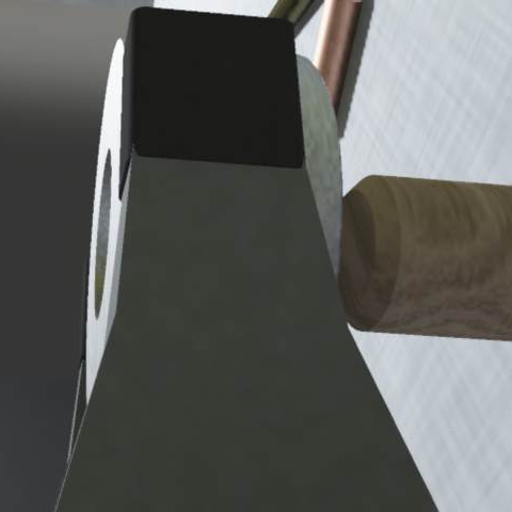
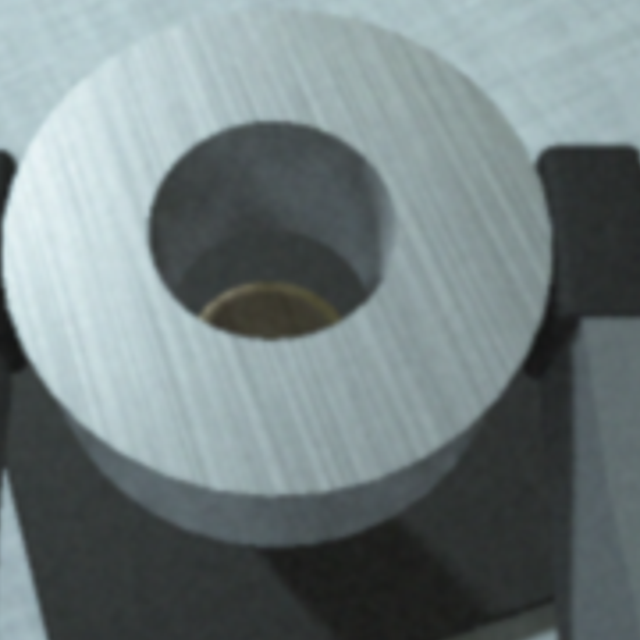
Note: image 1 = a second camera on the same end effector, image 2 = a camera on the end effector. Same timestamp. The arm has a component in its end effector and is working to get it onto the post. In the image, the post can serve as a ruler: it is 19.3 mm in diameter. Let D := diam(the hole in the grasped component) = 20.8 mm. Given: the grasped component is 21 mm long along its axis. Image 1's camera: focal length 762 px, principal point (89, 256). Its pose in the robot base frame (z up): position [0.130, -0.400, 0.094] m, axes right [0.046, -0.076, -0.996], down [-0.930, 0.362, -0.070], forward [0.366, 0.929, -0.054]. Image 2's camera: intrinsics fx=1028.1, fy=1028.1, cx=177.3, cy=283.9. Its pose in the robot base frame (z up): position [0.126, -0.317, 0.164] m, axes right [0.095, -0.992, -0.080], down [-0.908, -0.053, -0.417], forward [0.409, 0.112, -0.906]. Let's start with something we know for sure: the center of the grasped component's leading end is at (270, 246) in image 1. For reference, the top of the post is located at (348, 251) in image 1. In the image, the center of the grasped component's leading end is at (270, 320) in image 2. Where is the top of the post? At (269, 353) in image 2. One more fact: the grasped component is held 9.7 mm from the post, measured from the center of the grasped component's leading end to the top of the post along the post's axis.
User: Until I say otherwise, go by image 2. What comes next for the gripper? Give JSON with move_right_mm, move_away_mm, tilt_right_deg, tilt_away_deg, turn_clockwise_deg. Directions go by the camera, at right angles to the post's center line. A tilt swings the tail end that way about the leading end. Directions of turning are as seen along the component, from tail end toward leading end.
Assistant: {"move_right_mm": 0.0, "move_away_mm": 0.0, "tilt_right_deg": 0, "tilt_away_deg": 0, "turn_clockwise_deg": 0}

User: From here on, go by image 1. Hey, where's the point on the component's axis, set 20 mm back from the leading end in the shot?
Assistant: (107, 234)

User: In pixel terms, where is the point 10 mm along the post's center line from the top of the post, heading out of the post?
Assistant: (268, 246)

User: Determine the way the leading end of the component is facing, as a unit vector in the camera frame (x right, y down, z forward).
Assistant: [1.00, 0.07, 0.05]

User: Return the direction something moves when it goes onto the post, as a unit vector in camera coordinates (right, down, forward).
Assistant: [1.00, 0.07, 0.05]

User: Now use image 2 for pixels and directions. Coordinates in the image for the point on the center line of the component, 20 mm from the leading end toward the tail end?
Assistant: (270, 228)

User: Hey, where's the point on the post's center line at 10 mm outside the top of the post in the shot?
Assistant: (270, 318)

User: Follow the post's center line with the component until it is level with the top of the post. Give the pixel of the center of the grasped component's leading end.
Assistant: (270, 353)

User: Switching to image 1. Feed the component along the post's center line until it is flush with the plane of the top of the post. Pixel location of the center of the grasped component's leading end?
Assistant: (348, 252)
